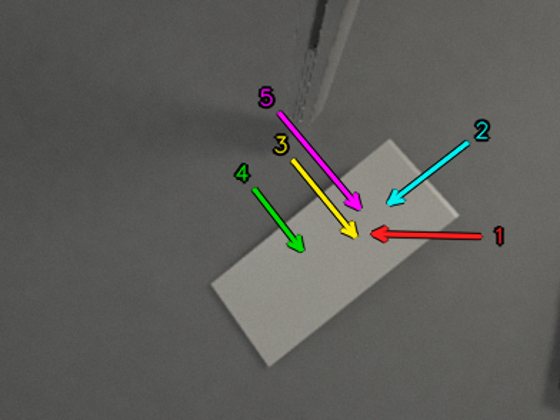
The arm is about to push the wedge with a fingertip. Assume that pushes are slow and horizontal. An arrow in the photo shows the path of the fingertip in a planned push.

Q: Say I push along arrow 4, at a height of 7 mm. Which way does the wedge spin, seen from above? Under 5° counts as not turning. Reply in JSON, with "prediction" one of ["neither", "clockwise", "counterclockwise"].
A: {"prediction": "counterclockwise"}
